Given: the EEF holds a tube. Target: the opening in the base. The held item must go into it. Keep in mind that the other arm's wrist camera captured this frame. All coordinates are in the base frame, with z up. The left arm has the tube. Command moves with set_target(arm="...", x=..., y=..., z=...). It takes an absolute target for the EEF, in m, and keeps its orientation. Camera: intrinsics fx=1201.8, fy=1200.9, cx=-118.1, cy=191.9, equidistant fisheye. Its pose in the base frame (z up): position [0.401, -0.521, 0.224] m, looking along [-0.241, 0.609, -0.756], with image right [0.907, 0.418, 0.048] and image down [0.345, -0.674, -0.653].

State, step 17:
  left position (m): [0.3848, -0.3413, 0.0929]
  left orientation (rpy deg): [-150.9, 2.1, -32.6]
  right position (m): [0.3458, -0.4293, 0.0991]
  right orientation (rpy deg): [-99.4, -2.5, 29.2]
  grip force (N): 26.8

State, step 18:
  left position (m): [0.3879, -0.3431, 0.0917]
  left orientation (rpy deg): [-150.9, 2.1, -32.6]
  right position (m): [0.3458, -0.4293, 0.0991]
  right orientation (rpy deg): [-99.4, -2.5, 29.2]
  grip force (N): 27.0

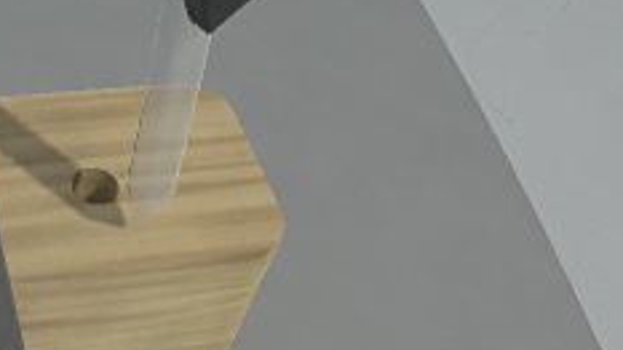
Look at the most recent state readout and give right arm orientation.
[-99.4, -2.5, 29.2]
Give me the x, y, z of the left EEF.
[0.3879, -0.3431, 0.0917]
